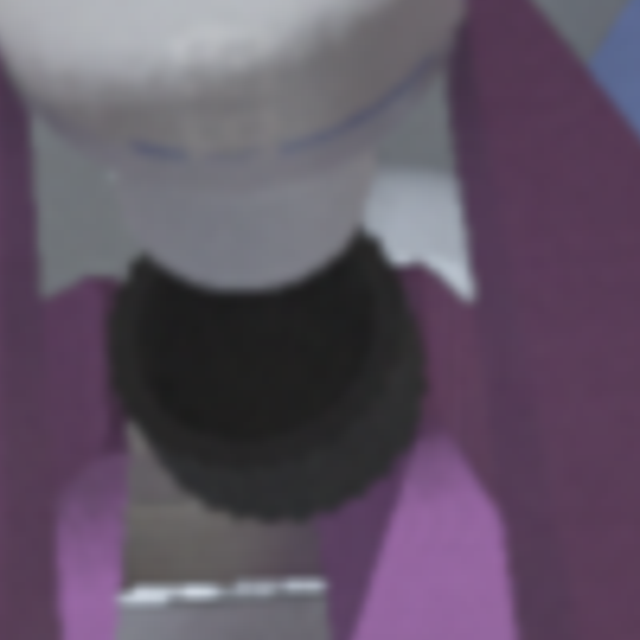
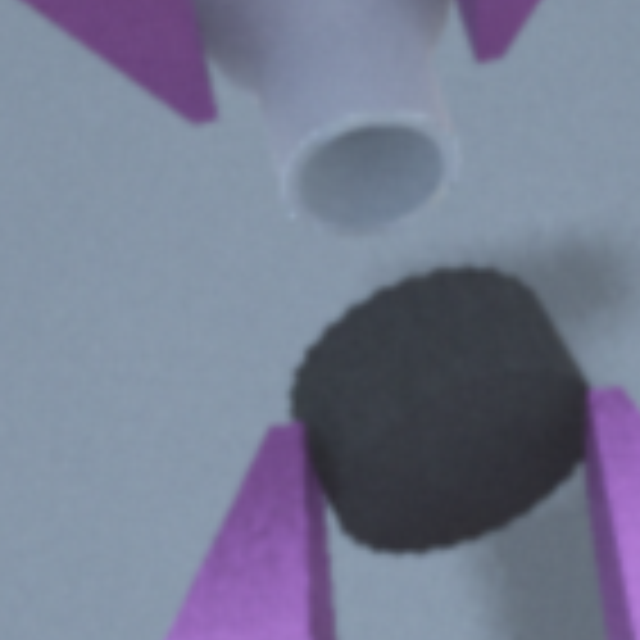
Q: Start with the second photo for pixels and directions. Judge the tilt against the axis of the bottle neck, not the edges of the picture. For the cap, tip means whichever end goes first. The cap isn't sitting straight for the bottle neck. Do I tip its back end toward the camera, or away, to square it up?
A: Away

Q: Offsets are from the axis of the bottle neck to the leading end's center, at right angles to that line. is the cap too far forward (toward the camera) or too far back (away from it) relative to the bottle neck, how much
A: too far forward, 2 mm

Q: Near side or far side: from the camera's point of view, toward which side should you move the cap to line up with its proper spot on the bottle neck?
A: Far side

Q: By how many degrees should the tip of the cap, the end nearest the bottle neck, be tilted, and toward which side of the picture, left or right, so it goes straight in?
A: 10° to the right

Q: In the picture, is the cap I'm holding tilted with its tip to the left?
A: Yes
